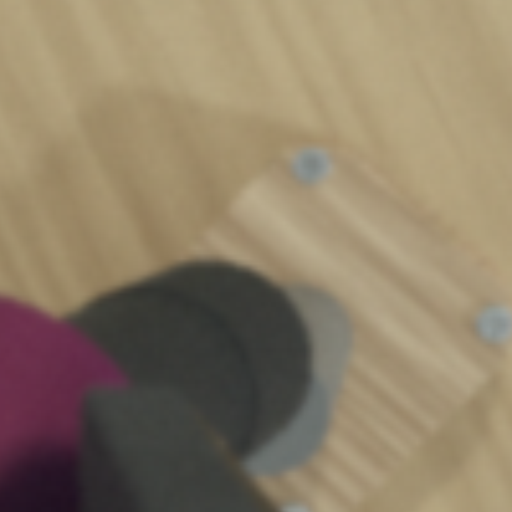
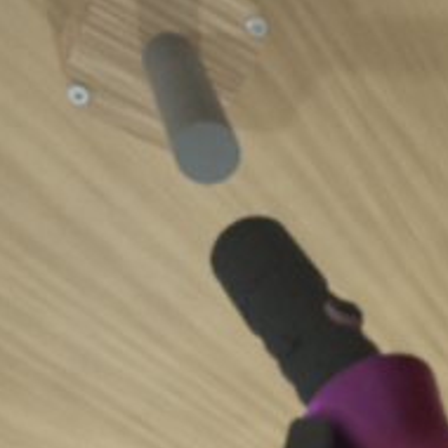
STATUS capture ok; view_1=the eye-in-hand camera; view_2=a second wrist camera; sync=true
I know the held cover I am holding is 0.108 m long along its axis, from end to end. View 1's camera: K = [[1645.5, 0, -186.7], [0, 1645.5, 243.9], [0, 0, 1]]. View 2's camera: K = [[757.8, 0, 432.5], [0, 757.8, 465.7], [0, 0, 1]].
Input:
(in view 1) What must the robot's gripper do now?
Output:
Swing the held cover's rear end 9° right, pivoting on its leading end. Move the held cover 2.7 mm right and 12.8 mm down in the image. Then slide it straight on.
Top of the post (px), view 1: [260, 410]
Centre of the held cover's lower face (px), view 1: [213, 356]
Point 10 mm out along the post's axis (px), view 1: [252, 427]
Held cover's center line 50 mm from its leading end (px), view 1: [51, 451]
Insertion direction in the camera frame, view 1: [0.36, -0.12, 0.93]
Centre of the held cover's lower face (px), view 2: [251, 254]
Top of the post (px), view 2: [208, 154]
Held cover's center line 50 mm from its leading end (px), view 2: [334, 368]
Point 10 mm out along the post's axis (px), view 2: [215, 173]
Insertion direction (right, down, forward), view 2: [-0.37, -0.74, 0.57]
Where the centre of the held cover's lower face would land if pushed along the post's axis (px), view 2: [227, 194]
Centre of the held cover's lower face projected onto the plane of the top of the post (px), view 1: [243, 315]
